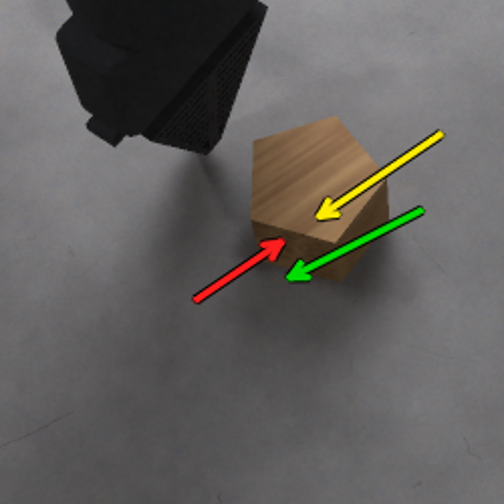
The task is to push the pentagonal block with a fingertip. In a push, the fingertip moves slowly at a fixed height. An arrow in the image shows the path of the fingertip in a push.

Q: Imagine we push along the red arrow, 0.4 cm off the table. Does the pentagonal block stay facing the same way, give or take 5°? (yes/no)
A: yes
